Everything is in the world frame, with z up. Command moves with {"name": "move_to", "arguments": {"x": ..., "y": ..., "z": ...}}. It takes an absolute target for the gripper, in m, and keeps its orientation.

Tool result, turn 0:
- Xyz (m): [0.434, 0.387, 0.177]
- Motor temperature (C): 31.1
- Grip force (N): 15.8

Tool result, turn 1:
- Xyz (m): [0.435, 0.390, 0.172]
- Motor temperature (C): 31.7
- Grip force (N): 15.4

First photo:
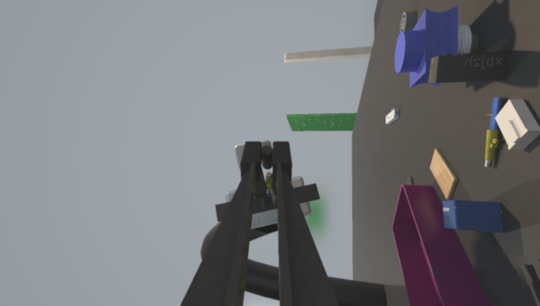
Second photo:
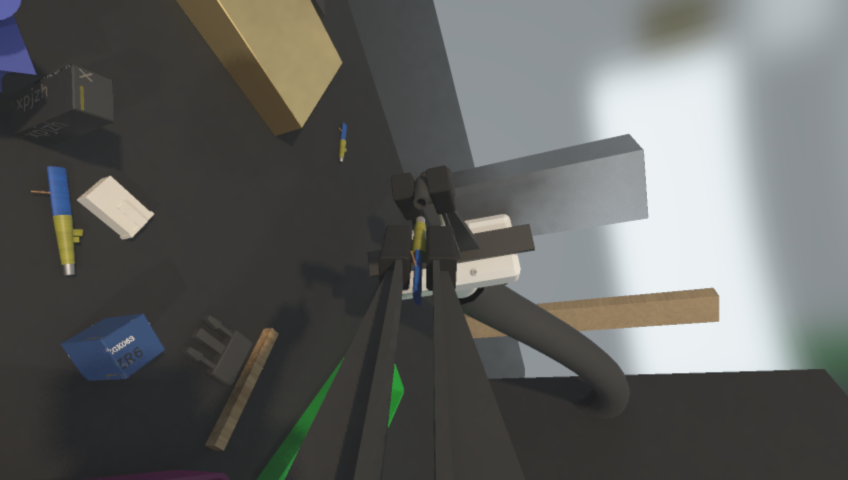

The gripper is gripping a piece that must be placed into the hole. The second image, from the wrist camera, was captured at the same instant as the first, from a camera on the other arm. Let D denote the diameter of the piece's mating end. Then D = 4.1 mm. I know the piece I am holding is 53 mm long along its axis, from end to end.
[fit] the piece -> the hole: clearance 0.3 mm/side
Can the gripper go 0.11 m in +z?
{"name": "move_to", "arguments": {"x": 0.435, "y": 0.390, "z": 0.282}}
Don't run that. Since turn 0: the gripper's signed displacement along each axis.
[0.001, 0.003, -0.005]
